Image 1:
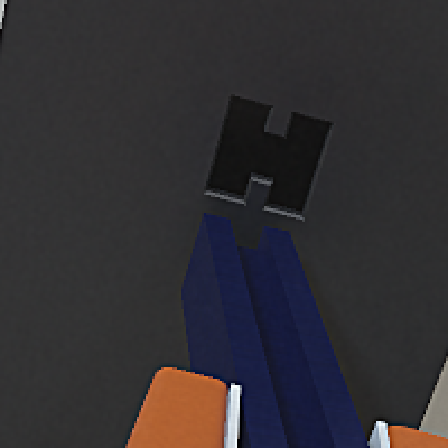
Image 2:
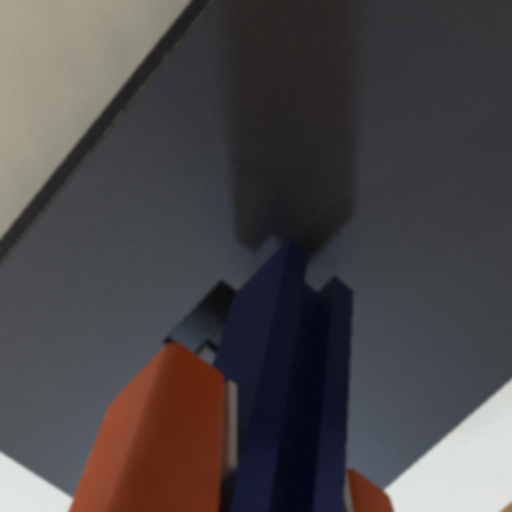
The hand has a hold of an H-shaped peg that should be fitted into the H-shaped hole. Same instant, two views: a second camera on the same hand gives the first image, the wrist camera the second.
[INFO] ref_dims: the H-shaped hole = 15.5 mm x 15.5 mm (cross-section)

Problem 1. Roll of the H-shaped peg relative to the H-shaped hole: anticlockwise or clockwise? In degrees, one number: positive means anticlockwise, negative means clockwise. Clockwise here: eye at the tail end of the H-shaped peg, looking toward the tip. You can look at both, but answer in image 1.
-1

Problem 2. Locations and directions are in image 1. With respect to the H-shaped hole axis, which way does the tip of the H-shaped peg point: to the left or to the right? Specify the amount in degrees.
Left, 8°

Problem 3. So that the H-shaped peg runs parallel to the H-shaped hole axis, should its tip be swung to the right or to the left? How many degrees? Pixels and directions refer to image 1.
Right, 8°

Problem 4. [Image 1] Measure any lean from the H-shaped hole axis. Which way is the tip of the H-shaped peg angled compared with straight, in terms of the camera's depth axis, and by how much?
Toward the camera, 2°

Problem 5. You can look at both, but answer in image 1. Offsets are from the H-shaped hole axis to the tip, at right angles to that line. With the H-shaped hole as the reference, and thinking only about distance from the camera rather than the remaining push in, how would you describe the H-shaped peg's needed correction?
Closer to the camera

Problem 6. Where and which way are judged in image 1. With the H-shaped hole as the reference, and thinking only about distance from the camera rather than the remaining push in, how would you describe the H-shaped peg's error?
Further from the camera than the target
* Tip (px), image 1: (234, 259)
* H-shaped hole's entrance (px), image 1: (268, 158)
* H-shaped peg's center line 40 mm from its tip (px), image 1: (268, 402)
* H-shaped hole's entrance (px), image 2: (228, 337)
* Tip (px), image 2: (294, 290)
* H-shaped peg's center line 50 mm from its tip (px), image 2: (263, 457)
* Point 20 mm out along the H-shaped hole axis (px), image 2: (224, 404)
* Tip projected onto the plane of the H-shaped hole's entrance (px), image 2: (293, 278)
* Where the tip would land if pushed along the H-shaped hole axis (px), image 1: (234, 248)

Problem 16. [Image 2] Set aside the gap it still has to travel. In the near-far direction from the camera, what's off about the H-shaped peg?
It's too near the camera.

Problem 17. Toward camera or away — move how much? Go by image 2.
11.3 mm away from the camera.
